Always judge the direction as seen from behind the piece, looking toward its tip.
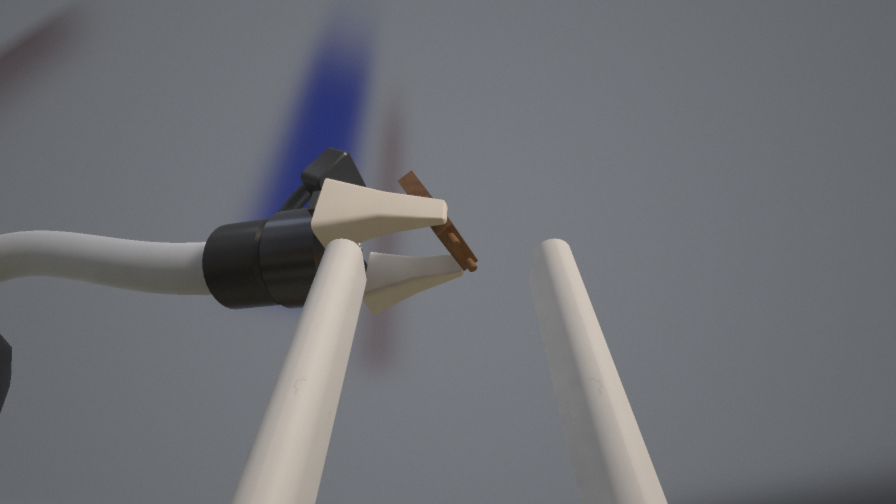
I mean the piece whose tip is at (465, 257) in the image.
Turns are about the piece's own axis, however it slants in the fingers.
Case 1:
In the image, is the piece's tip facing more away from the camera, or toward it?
toward
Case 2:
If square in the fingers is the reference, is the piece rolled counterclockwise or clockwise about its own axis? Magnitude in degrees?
clockwise, 11°
